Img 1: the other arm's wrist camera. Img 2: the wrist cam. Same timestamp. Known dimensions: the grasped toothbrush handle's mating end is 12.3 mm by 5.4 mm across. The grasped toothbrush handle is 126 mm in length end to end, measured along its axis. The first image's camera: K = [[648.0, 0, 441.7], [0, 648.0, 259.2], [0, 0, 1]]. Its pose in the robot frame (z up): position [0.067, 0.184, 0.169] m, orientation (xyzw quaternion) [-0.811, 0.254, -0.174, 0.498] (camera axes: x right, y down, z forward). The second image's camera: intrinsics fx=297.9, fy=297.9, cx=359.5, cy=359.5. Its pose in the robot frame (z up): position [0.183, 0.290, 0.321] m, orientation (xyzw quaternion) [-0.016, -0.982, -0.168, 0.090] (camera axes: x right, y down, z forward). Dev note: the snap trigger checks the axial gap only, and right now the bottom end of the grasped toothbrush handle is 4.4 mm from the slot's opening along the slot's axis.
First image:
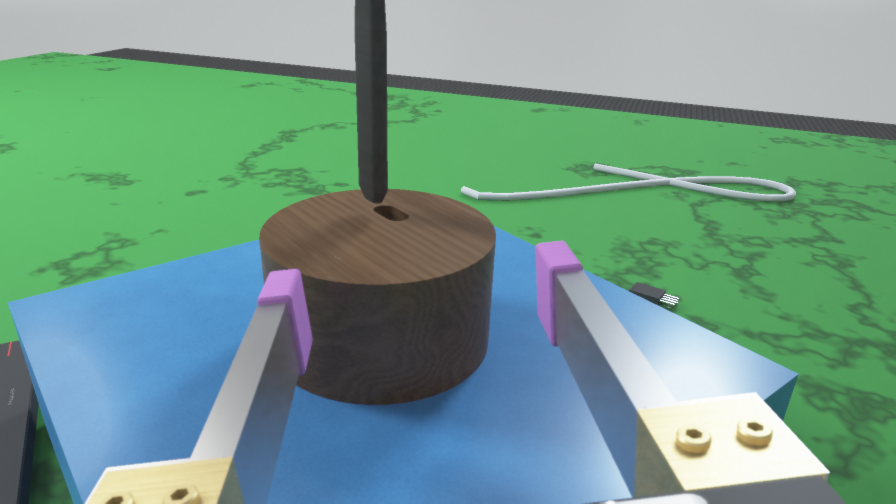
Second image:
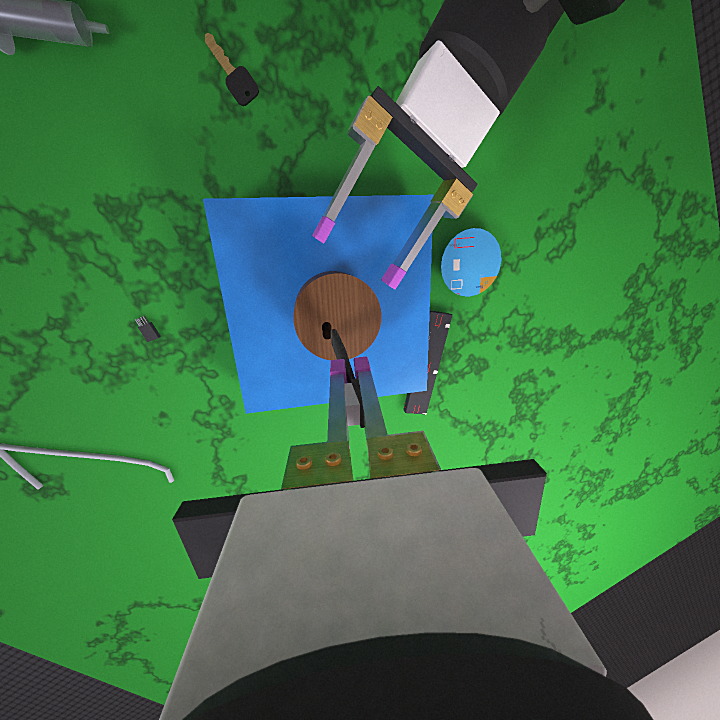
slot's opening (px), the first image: (391, 212)
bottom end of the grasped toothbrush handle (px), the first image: (373, 199)
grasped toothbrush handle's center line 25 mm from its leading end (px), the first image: (371, 120)
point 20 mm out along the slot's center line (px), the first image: (390, 151)
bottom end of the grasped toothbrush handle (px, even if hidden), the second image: (333, 335)
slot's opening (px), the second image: (327, 330)
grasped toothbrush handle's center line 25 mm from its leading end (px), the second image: (337, 344)
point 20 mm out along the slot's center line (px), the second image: (329, 337)
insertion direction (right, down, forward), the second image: [-0.18, -0.33, 0.93]
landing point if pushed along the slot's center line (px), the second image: (333, 334)
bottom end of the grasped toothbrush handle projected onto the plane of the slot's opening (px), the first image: (373, 213)
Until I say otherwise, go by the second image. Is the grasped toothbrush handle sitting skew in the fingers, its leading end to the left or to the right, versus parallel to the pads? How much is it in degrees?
6° left
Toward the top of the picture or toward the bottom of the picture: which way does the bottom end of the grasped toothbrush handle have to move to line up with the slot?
up
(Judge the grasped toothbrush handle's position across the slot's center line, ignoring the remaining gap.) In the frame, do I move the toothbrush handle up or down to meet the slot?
up
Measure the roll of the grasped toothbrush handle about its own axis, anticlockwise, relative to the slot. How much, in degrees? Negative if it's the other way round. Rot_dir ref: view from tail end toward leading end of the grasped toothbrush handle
-2
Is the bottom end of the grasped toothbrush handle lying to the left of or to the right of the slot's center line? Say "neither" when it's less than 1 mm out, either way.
right
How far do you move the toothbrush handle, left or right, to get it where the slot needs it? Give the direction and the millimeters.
4.7 mm left
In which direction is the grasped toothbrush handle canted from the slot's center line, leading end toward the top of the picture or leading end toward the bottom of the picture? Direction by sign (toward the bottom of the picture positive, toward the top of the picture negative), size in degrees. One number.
0
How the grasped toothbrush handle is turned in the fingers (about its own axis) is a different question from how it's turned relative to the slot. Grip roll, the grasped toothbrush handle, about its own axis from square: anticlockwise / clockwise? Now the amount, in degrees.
4° clockwise
